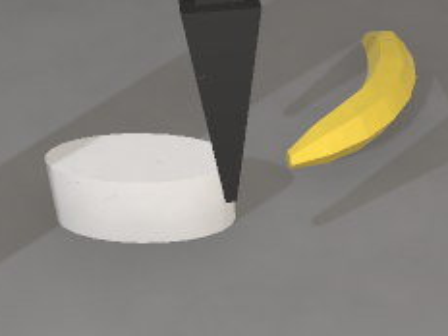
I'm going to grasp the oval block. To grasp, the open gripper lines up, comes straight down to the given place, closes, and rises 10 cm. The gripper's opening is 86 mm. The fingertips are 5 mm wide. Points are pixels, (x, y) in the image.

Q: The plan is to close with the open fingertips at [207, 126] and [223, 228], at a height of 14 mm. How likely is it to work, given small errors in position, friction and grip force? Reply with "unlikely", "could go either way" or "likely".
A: could go either way
